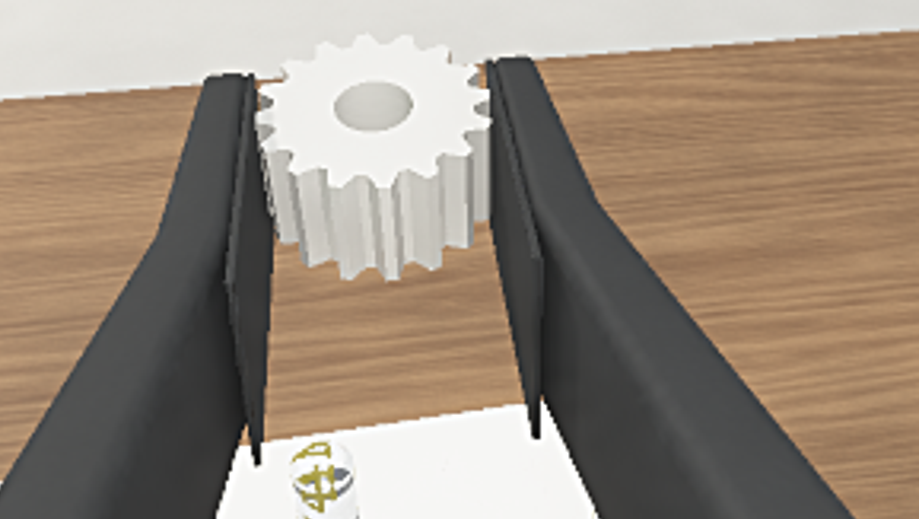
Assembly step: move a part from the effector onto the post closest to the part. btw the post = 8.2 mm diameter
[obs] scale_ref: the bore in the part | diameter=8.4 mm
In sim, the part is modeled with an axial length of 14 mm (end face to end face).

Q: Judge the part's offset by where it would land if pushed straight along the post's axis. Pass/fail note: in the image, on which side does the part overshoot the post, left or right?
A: Right
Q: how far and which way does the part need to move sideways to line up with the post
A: 10.2 mm left
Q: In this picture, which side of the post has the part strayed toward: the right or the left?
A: It has strayed toward the right.
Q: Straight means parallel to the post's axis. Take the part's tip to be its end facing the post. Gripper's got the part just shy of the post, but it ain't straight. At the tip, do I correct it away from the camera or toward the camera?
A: Toward
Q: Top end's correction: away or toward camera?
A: away
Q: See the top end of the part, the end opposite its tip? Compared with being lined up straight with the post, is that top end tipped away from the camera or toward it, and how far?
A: Toward the camera, 10 degrees.
